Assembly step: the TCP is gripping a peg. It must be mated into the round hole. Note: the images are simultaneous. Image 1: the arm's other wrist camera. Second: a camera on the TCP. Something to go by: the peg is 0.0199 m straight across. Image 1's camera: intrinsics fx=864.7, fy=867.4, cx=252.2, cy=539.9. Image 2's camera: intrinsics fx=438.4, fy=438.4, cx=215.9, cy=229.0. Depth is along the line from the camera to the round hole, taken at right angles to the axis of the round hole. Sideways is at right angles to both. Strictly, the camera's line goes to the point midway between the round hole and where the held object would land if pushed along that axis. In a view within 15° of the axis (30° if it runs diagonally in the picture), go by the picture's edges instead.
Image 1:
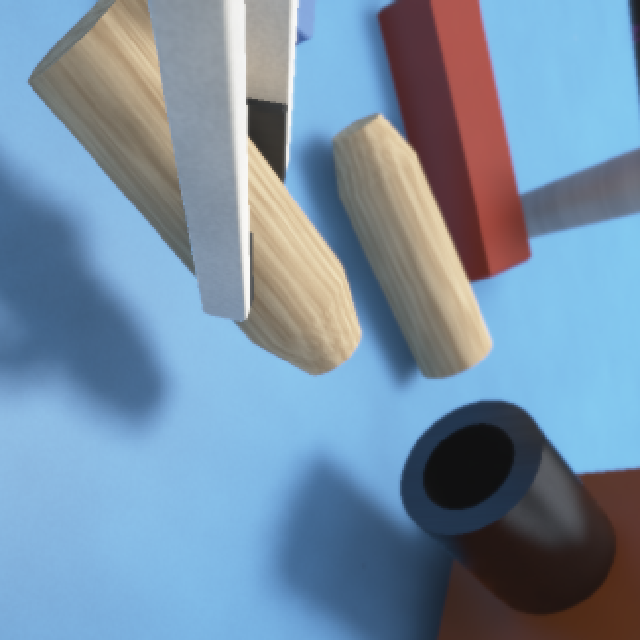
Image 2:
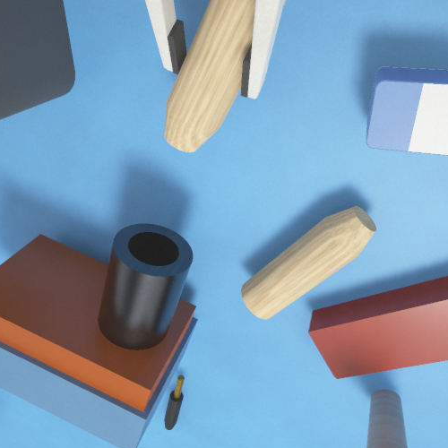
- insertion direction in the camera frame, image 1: [0.62, 0.43, 0.66]
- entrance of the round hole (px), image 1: [467, 465]
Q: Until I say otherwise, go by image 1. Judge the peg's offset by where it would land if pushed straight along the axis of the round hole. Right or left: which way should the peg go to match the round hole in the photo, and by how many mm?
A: Right, 3.5 mm
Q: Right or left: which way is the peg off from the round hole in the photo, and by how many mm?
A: Left, 3.5 mm
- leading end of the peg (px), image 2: [180, 142]
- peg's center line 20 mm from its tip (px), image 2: [204, 91]
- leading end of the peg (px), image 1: [332, 349]
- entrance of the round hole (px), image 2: [154, 248]
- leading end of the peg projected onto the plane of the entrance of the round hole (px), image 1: [452, 474]
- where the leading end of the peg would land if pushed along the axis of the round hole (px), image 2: [153, 242]
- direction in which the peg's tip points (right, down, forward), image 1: [0.60, 0.57, 0.56]
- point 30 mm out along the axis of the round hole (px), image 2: [170, 186]
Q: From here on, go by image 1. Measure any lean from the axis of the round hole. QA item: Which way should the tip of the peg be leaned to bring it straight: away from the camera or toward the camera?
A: The tip should be leaned 9° away from the camera.
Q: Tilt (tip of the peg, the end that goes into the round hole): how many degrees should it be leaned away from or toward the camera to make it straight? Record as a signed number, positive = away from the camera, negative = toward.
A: 9°
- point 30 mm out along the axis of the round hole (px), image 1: [395, 388]
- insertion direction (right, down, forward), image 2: [-0.29, 0.78, 0.56]
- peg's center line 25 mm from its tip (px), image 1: [248, 243]
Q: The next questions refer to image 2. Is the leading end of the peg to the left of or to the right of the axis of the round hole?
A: left
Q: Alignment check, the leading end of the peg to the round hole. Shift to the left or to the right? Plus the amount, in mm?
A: 0.9 mm right
